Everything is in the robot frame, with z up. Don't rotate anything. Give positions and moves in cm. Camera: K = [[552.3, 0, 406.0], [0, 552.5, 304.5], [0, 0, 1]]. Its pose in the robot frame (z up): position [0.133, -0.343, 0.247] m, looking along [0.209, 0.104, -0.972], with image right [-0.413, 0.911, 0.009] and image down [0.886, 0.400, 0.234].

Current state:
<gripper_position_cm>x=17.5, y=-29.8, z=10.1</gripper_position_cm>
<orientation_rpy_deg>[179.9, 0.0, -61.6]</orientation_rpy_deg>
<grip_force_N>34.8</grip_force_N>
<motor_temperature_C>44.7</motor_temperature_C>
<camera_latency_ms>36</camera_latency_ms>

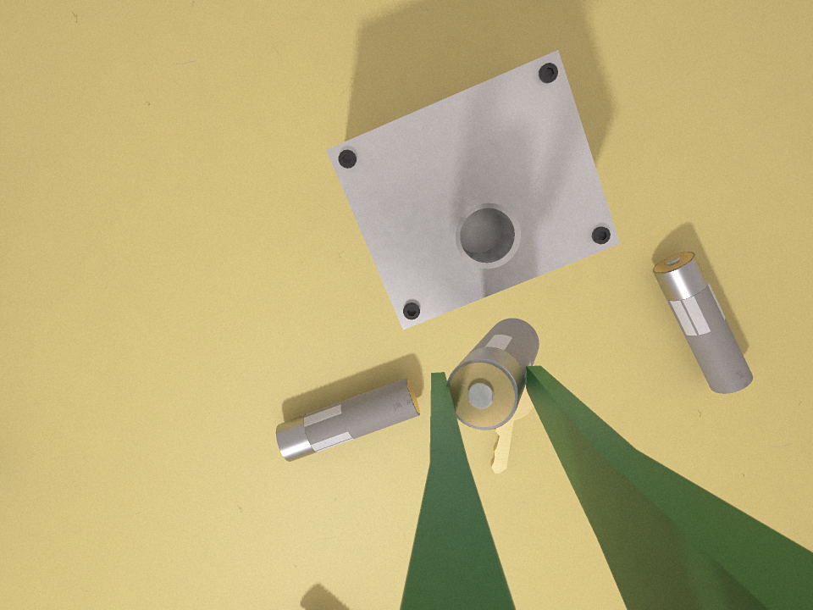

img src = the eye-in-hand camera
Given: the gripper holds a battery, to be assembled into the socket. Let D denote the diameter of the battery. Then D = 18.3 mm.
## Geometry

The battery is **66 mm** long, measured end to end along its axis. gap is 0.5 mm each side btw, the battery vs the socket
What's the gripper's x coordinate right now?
17.5
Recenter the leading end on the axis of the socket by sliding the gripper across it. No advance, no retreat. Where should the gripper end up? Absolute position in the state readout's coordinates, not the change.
x=14.5, y=-32.3, z=10.1
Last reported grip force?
34.8 N
